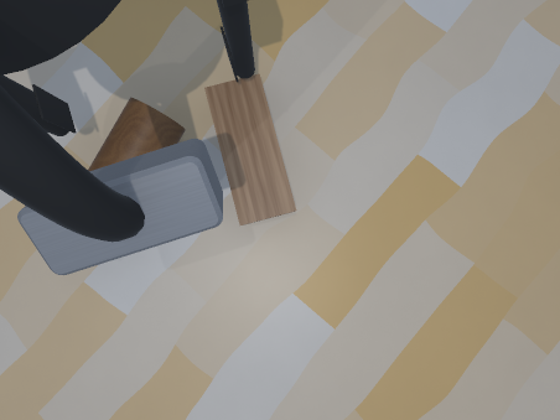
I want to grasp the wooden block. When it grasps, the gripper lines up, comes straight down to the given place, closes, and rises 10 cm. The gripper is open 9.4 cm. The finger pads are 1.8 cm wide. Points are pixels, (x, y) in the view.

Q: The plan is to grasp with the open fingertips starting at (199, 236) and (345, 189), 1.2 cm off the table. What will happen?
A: It's held firmly, and lifts cleanly.
